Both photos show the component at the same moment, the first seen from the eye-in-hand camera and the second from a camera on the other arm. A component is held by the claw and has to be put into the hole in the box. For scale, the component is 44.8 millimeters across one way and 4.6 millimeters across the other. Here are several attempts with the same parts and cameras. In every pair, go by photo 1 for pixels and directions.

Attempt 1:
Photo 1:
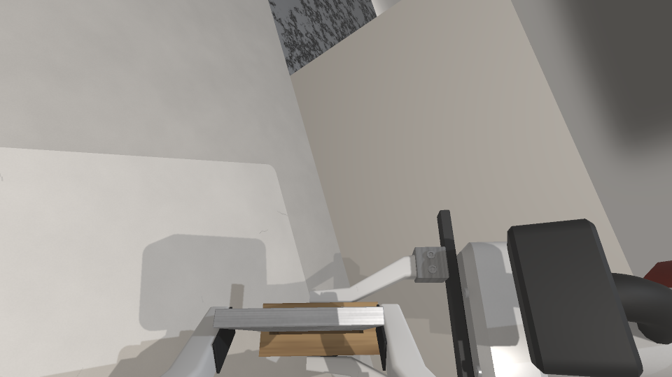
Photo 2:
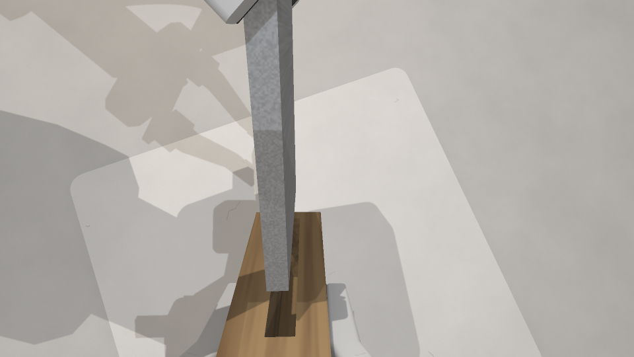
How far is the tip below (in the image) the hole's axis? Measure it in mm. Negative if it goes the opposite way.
0.0
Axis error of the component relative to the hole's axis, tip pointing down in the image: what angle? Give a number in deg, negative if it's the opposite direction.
0.0
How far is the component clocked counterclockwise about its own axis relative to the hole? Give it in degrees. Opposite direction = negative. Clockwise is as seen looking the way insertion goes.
0.0
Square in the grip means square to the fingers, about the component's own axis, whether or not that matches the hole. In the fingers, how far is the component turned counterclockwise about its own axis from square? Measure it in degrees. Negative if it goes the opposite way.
0.0

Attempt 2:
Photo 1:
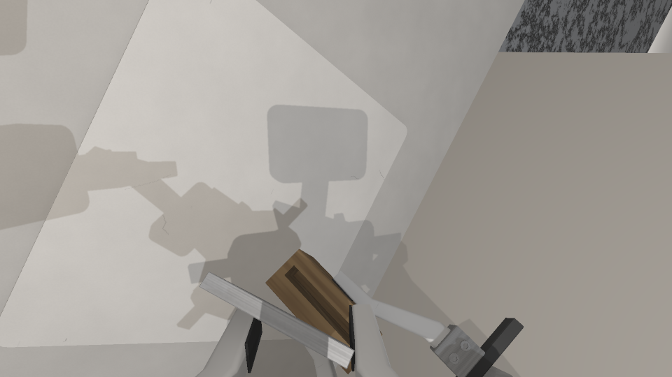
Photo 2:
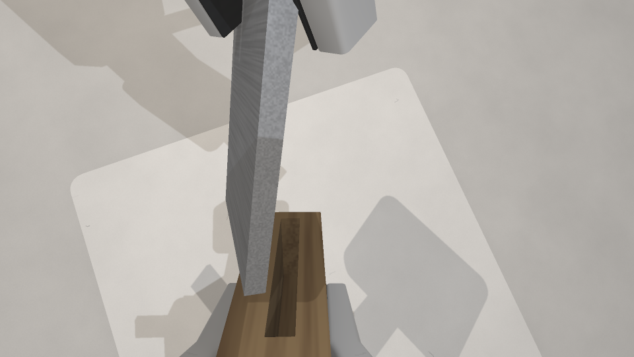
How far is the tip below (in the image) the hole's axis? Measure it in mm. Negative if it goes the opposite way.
8.9
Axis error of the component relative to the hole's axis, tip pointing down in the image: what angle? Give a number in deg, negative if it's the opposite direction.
9.1
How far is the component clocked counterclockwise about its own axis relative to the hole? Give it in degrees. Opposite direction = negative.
18.7
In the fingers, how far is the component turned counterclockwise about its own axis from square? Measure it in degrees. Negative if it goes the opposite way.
-26.8
